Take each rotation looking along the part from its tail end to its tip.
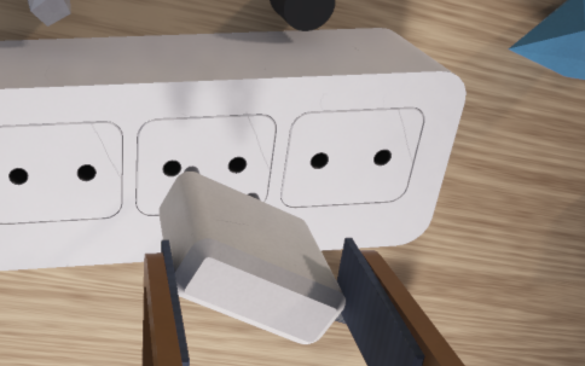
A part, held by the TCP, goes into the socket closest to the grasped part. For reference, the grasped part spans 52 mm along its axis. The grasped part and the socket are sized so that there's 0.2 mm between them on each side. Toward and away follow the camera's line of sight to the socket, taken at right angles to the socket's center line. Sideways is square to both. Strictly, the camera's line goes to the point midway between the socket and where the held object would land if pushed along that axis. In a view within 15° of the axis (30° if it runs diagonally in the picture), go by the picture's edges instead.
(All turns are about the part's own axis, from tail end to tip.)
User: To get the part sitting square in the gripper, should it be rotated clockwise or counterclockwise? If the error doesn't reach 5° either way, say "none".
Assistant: counterclockwise
